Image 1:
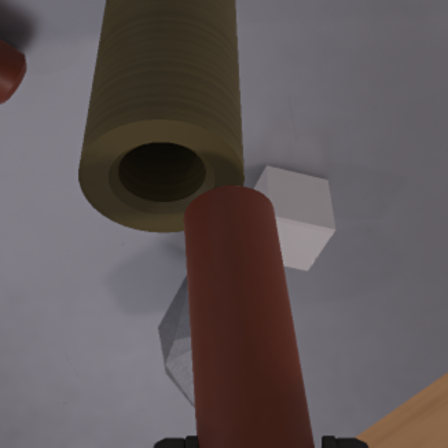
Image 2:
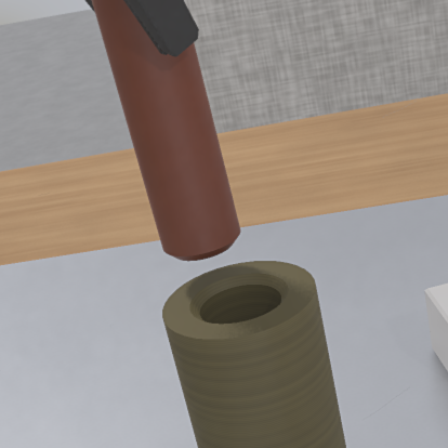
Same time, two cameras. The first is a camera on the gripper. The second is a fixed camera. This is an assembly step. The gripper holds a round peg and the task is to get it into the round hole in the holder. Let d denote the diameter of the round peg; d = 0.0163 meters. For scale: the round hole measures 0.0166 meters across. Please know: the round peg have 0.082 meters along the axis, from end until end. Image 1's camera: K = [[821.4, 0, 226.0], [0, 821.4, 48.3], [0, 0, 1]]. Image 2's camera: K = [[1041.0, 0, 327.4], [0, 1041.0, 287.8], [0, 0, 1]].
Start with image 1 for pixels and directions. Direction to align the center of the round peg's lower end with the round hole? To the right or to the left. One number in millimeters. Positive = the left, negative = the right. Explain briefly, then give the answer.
Tip at (228, 208), round hole at (161, 179)
Gap along the axis ≈ 7.0 mm
Pushed straight in, it lands at (227, 179)
Its miss has a component of 65.6 px to the right
Scale that way ≈ 5.33 px/mm
Offset = 65.6 / 5.33 = 12.3 mm
Answer: +12.3
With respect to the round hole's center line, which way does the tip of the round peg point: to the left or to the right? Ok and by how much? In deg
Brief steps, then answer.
Tip at (228, 208)
30 mm back along its center line: (245, 360)
If it were straight, that would be at (232, 360)
The difference has a component of 13.1 px to the right
At about 6.54 px/mm, that's 13.1 / 6.54 = 2.0 mm
Its rear end leans asin(2.0 / 30) = 4° that way, so its tip points to the left
Answer: Left, 4 degrees
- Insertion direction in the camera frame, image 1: [-0.02, -0.62, 0.78]
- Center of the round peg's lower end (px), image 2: (204, 247)
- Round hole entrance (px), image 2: (238, 297)
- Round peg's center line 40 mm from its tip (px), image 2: (153, 56)
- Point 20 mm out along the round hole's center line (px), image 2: (218, 206)
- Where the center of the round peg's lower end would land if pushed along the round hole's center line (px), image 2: (211, 277)
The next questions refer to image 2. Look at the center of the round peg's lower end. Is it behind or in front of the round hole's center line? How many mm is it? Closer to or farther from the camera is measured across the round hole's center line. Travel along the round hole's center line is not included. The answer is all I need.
Behind, 11.5 mm
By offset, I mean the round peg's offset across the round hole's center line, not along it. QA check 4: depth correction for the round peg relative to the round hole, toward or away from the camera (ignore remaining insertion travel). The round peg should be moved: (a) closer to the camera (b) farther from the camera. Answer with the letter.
a
